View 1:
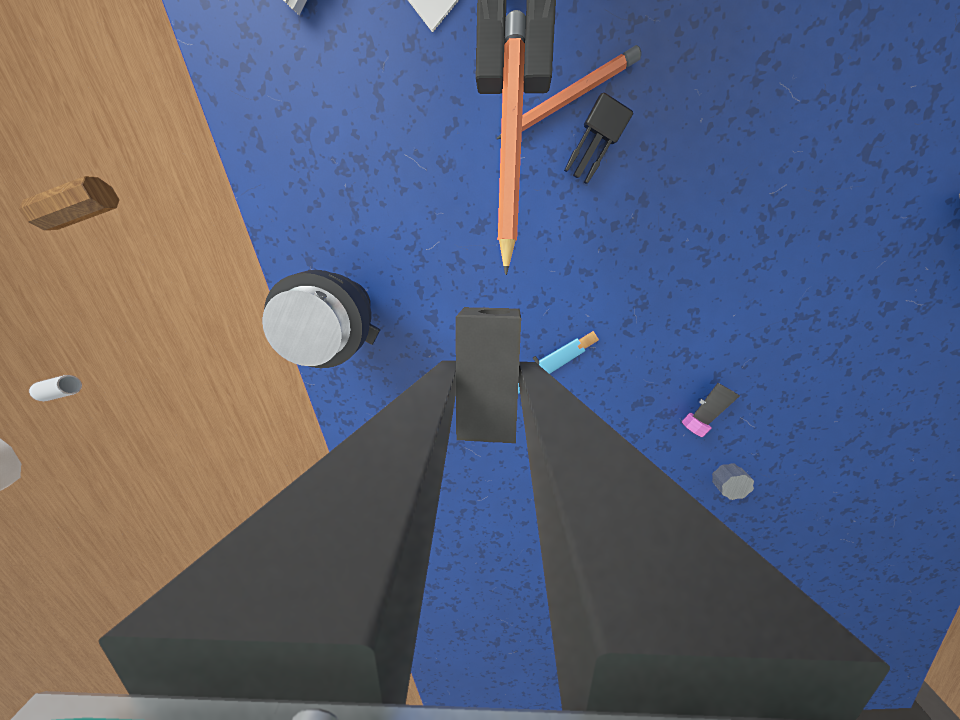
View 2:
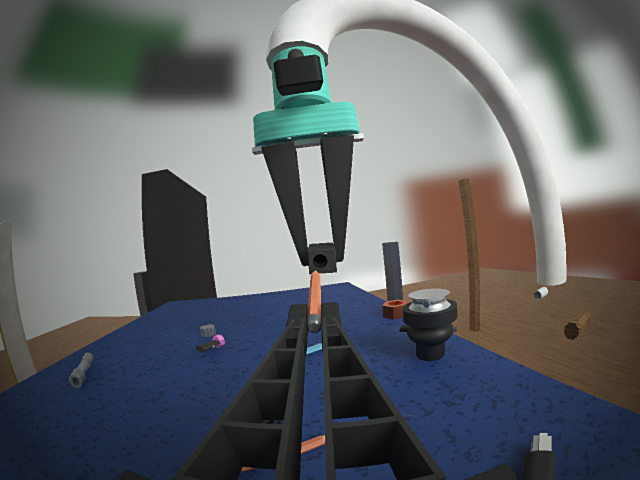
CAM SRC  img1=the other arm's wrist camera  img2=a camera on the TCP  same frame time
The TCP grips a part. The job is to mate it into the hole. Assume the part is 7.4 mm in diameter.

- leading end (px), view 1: (506, 274)
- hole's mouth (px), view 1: (494, 311)
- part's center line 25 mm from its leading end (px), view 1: (508, 206)
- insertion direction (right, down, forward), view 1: [-0.01, 0.96, 0.28]
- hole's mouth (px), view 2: (320, 261)
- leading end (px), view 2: (315, 270)
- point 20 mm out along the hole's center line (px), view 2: (320, 265)
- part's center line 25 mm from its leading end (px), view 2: (315, 282)
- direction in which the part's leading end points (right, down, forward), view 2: [-0.01, -0.20, 0.98]
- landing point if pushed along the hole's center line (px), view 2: (315, 267)
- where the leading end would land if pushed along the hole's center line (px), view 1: (504, 310)
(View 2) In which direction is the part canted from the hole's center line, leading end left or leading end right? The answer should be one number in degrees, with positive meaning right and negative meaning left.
0
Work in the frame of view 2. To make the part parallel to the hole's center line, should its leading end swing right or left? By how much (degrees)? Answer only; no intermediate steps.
0°
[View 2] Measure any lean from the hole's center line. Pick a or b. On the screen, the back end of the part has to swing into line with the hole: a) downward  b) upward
b
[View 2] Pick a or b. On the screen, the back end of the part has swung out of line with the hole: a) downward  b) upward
a
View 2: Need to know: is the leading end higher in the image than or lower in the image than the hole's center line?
lower
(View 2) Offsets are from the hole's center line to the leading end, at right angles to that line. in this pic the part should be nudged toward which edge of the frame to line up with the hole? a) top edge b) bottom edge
a
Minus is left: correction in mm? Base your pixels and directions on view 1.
-4.1 mm
